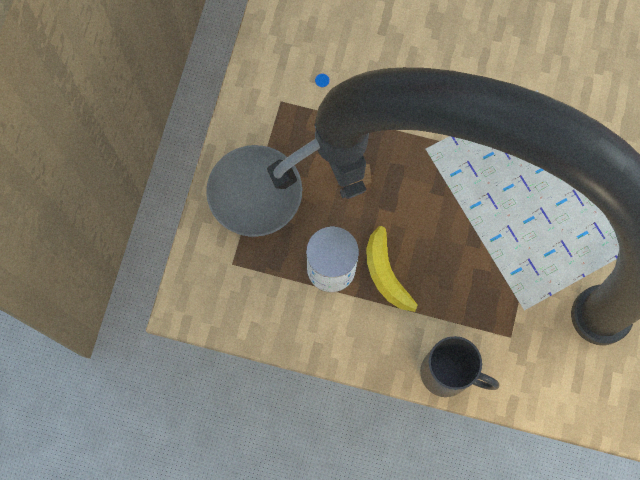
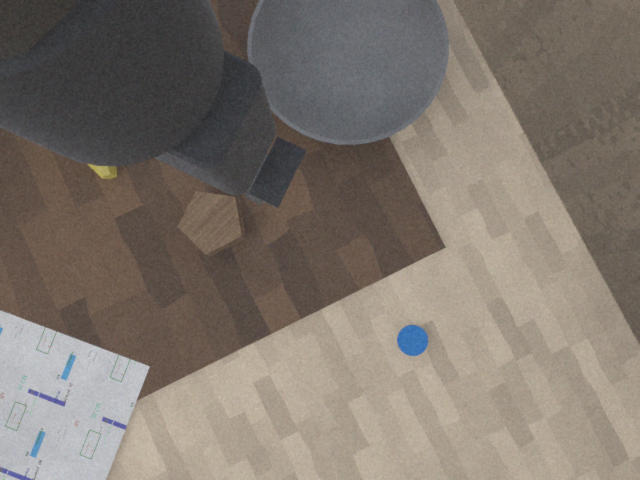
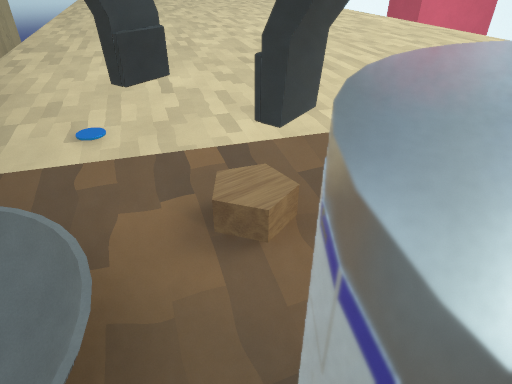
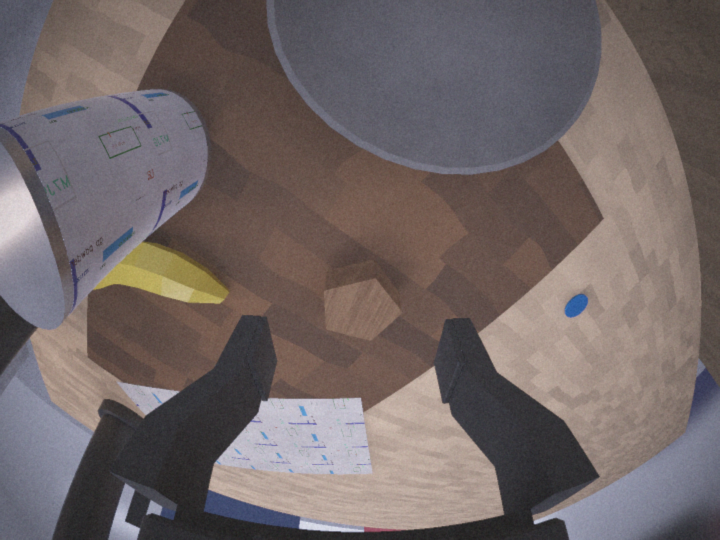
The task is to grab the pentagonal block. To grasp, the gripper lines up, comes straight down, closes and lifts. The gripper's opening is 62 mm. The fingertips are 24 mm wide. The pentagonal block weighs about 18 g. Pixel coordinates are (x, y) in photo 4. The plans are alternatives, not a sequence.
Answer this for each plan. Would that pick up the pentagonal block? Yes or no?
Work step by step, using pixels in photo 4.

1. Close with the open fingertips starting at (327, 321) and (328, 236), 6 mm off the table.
Way in: clear.
The fingers overlap it by 14 mm from their tips.
Width at the pads: 35 mm
Once gripped, the pads press on it about 20° from head-on.
Weight: about 18 g
Center of mass: (359, 301), 16 mm horizontally from the middle of where it's gripped
The pads can hold that.
Answer: Yes

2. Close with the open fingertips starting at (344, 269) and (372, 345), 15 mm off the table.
Way in: clear.
The fingers overlap it by 5 mm from their tips.
Width at the pads: 44 mm
Once gripped, the pads press on it head-on.
Weight: about 18 g
Center of mass: (359, 301), 1 mm horizontally from the middle of where it's gripped
The pads can hold that.
Answer: Yes

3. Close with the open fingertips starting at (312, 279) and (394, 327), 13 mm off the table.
Way in: clear.
The fingers overlap it by 7 mm from their tips.
Width at the pads: 44 mm
Once gripped, the pads press on it head-on.
Weight: about 18 g
Center of mass: (359, 301), 2 mm horizontally from the middle of where it's gripped
The pads can hold that.
Answer: Yes

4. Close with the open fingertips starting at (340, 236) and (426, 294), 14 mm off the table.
Way in: clear.
The fingers overlap it by 7 mm from their tips.
They meet a corner or a slope.
That's too steep for friction to hold.
Answer: No

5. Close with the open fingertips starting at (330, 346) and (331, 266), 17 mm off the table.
Way in: clear.
The fingers overlap it by 3 mm from their tips.
Width at the pads: 38 mm
Once gripped, the pads press on it about 20° from head-on.
Weight: about 18 g
Center of mass: (359, 301), 13 mm horizontally from the middle of where it's gripped
The pads can hold that.
Answer: Yes
